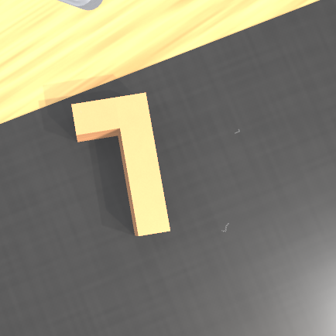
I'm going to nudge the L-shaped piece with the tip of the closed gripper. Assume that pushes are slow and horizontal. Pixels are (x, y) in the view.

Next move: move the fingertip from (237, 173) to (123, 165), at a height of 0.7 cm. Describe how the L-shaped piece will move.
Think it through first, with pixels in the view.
In the view, it goes mostly left.
The center of mass is at (129, 155).
The push's line passes below the center of mass.
Pushing left, below the center of mass, turns it clockwise.
Answer: It slides, and turns clockwise by about 25° (seen from above).
